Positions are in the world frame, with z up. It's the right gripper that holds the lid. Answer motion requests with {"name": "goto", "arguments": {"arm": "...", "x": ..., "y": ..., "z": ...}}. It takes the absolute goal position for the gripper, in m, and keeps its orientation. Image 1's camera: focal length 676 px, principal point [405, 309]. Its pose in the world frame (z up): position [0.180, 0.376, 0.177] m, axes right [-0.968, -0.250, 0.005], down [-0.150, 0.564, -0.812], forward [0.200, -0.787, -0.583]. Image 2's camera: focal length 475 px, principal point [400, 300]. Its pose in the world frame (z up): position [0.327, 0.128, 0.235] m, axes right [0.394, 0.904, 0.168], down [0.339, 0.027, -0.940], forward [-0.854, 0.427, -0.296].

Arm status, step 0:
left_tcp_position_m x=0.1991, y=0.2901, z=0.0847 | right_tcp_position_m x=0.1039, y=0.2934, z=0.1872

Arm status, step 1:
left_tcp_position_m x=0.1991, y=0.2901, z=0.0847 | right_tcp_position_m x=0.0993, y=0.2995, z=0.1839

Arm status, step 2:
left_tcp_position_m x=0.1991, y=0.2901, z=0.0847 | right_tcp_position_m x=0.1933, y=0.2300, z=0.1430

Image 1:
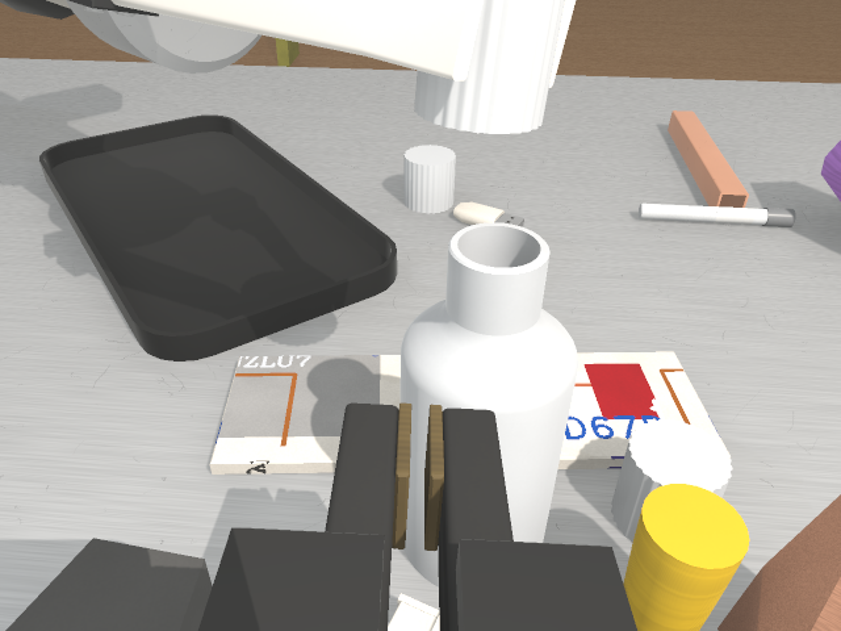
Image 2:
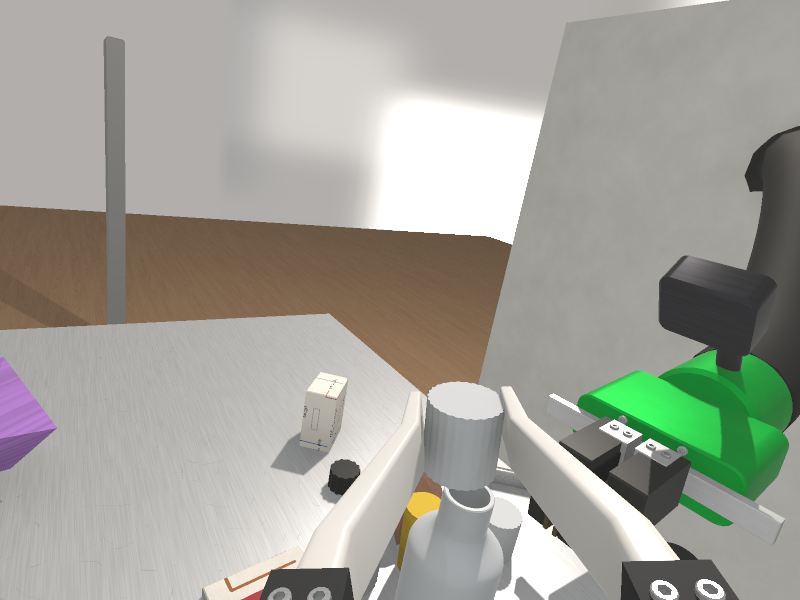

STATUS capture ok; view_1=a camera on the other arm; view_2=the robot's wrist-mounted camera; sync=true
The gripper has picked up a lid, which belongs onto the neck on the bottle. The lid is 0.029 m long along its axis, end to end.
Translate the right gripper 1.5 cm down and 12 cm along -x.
{"name": "goto", "arguments": {"arm": "right", "x": 0.0733, "y": 0.2300, "z": 0.1280}}
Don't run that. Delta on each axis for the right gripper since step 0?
x=0.0894, y=-0.0634, z=-0.0442
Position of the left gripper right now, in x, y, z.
x=0.1991, y=0.2901, z=0.0847
